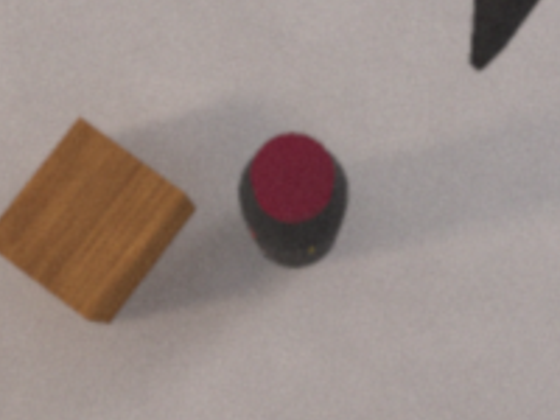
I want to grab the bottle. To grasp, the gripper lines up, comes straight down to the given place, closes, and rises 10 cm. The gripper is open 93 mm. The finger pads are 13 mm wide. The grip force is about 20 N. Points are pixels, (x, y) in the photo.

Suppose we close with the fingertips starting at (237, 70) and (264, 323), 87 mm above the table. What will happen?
It slips out as the fingers close.
